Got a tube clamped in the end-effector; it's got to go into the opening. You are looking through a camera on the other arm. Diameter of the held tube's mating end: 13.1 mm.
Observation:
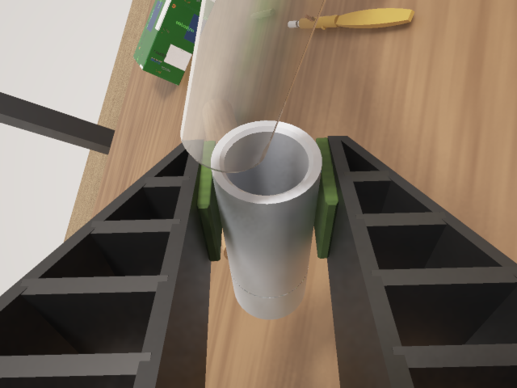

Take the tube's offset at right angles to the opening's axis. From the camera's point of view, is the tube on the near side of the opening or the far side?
The near side.
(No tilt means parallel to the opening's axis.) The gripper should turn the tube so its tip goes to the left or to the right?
So the tip goes to the right.
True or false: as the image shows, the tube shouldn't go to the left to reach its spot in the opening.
True
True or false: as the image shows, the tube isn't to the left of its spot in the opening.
False
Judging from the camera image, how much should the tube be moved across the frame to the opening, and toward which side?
7 mm toward the right
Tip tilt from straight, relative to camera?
2° toward the camera.
